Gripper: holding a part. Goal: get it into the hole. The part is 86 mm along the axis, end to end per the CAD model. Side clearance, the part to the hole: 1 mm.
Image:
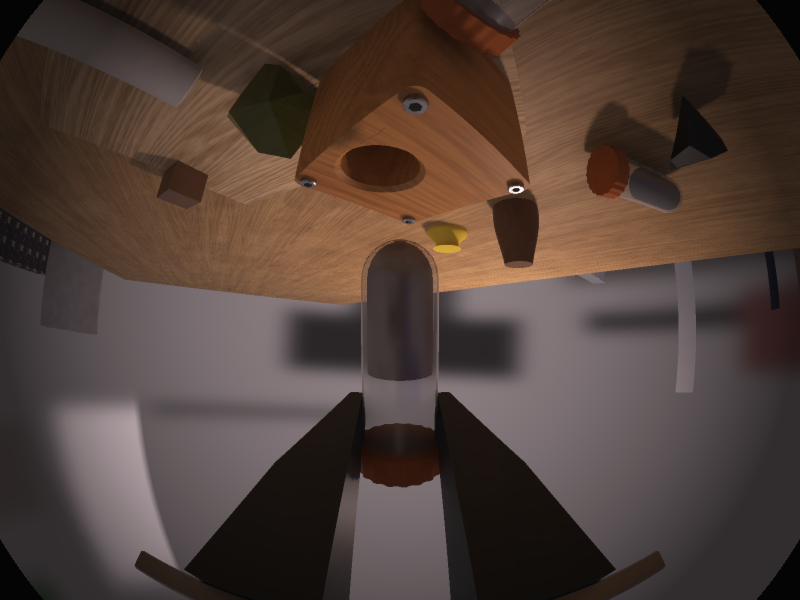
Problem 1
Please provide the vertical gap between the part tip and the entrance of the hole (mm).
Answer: 24.9 mm
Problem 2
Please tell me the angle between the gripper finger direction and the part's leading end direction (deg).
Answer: 68 degrees
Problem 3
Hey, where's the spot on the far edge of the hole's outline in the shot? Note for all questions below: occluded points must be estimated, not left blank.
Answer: (379, 190)
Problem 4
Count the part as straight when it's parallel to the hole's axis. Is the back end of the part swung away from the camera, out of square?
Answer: Yes
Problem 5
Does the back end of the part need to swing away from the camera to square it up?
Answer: No
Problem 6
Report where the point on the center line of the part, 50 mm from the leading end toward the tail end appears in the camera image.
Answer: (399, 377)
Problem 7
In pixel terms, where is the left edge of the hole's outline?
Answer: (340, 170)
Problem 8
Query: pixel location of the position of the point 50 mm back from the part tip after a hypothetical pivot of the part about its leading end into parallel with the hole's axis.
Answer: (393, 381)
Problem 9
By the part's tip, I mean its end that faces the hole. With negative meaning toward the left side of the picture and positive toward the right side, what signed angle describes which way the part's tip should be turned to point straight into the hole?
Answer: +3°
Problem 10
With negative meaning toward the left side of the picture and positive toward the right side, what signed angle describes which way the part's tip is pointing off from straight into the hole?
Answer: -3°
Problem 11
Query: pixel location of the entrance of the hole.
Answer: (379, 171)
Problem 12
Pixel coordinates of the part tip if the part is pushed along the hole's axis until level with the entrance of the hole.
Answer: (402, 181)
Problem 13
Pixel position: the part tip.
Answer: (399, 240)
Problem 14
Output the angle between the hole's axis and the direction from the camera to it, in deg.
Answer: 58 degrees
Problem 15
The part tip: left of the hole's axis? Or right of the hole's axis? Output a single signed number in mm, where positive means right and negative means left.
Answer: 9.0
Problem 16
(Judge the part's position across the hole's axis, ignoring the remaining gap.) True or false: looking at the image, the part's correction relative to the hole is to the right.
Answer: False
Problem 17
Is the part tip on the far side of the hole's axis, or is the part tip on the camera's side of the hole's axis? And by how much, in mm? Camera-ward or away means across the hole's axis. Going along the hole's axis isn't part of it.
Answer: Far side, 6.1 mm
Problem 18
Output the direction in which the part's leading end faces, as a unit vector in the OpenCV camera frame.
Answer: [0.00, -1.00, 0.00]
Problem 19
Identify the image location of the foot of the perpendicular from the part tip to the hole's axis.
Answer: (374, 233)
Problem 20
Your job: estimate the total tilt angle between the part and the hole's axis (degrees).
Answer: 7 degrees
